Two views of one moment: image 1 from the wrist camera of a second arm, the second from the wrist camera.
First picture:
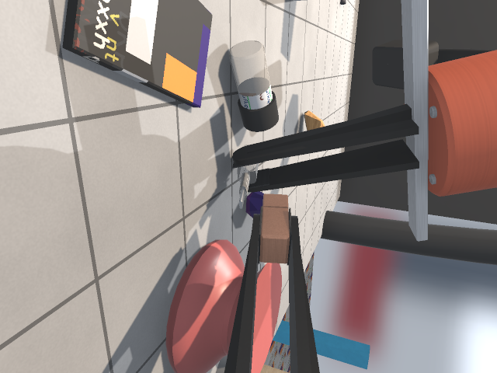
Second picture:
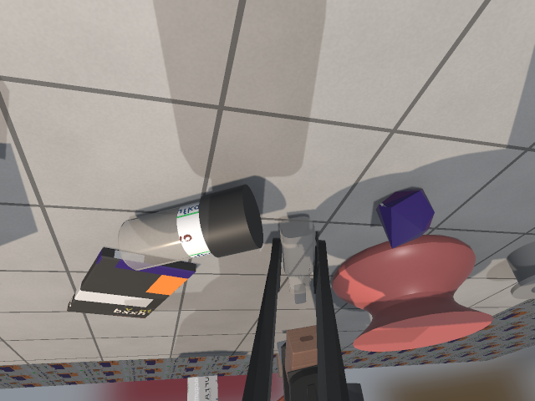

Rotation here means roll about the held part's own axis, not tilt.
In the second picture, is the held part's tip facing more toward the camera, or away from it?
Away

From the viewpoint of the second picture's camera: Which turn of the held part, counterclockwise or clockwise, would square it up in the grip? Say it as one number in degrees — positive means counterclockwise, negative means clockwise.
-13

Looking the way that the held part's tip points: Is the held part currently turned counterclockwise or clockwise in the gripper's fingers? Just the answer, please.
Counterclockwise
